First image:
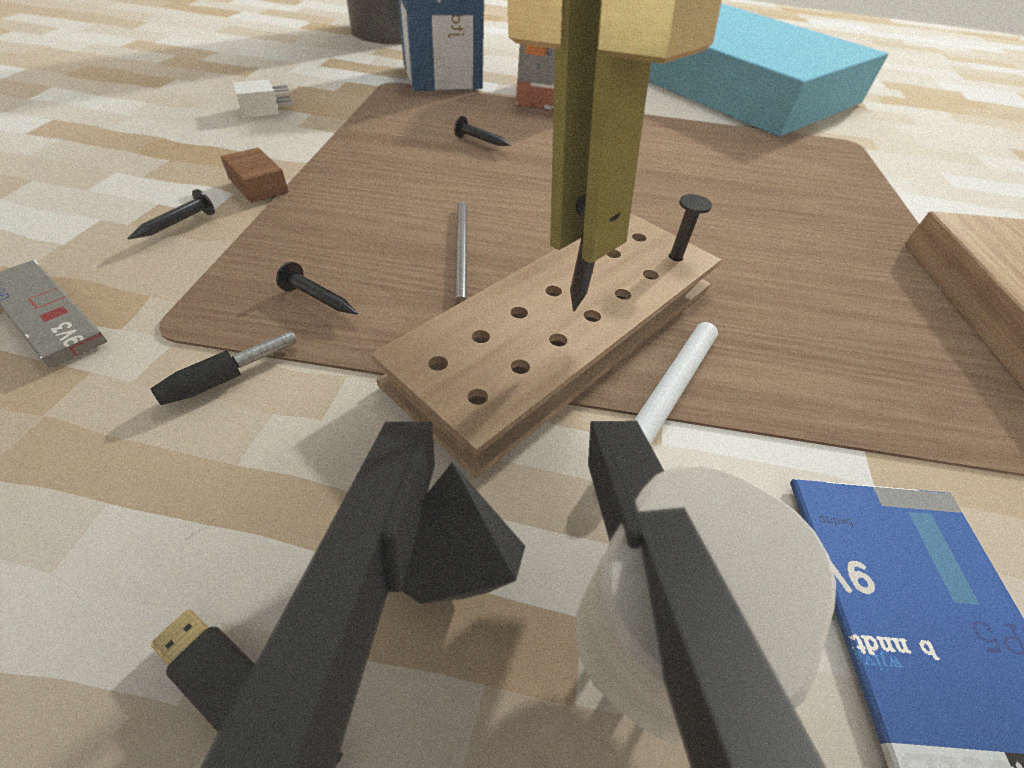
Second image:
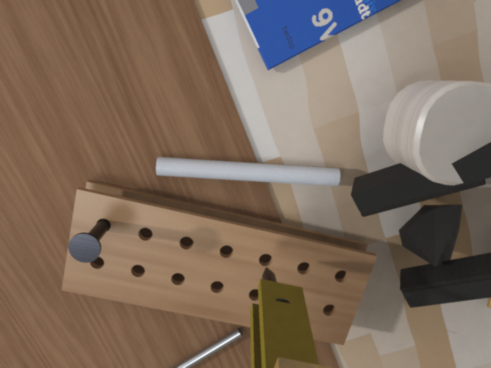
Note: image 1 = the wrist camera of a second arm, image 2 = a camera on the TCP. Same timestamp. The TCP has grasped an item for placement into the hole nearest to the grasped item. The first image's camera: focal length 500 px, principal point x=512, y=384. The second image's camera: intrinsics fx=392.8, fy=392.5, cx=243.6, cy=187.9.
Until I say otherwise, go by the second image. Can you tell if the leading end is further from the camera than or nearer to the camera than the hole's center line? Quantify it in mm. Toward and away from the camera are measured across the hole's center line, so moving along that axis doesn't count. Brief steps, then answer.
The second image: leading end at x=266, y=268, hole at x=265, y=260
The first image: leading end at x=573, y=310, hole at x=558, y=339
Let g be the gap along the axis, d the offset away from the second image's camera, and s the offset to the right in the second image
s ≈ -0.4 mm
In the second image it looks 2.8 mm out along the axis: 0.45 g + 0.89 d = 2.8
In the first image it looks 8.4 mm out along the axis: 0.73 g + 0.09 d - 0.68 s = 8.4
Solving: g = 11.5 mm, d = -2.6 mm
=> 2.6 mm nearer
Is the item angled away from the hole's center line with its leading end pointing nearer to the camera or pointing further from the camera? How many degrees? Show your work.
Leading end at x=266, y=268
10 mm back along its center line: x=269, y=281
If it were straight, that would be at x=269, y=281
The difference has a component of 0.7 px nearer to the camera
At about 2.67 px/mm, that's 0.7 / 2.67 = 0.3 mm
Its tail end leans asin(0.3 / 10) = 2° that way, so its leading end points further from the camera
=> 2° further
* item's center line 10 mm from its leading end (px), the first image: x=580, y=281
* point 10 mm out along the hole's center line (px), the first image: x=563, y=313
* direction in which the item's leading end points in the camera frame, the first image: [-0.08, 0.64, 0.77]
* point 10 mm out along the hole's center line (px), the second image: x=268, y=272
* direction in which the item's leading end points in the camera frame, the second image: [-0.06, -0.24, 0.97]
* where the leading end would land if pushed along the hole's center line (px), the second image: x=263, y=254
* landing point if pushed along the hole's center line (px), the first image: x=567, y=341
